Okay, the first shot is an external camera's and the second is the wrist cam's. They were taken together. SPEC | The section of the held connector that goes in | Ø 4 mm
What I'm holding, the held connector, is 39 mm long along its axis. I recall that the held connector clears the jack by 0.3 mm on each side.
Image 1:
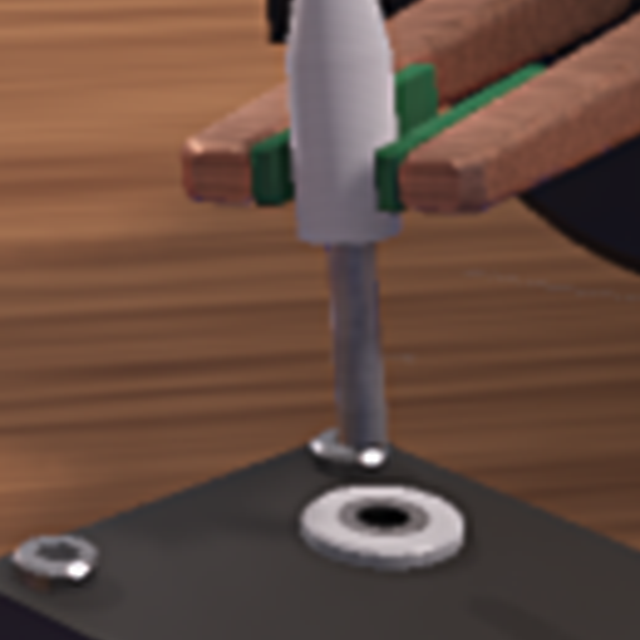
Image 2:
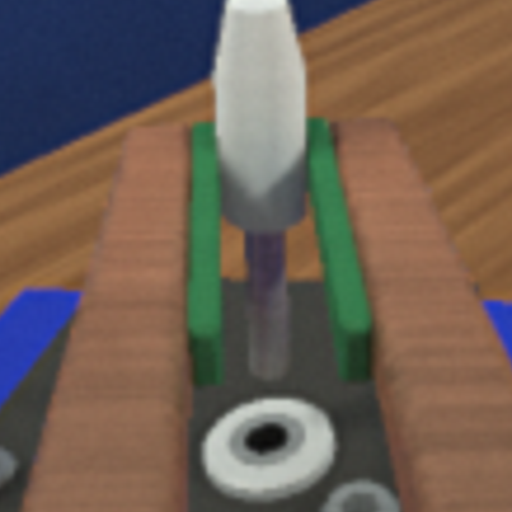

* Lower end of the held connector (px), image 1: (363, 447)
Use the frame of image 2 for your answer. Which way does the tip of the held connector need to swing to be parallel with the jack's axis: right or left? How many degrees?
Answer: 8° right
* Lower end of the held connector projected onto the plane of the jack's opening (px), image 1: (359, 518)
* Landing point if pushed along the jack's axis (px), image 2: (281, 427)
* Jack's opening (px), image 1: (383, 517)
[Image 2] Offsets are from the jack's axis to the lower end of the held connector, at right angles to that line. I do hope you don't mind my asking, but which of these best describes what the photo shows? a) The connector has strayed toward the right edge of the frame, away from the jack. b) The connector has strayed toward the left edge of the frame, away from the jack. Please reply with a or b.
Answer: a
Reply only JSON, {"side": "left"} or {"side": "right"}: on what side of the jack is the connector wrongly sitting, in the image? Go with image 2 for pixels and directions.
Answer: {"side": "right"}
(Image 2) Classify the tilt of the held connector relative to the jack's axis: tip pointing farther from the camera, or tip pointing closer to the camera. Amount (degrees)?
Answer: 5° farther
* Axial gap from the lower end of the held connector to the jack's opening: 6 mm
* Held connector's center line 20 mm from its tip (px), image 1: (348, 207)
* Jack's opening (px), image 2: (266, 438)
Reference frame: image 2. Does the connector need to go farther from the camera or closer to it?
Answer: Closer to the camera, by 1 mm.
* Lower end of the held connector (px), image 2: (269, 370)
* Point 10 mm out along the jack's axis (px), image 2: (248, 349)
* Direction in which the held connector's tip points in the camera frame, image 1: [0.05, 0.95, 0.31]
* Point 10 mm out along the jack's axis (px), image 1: (389, 405)
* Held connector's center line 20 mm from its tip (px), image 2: (263, 190)
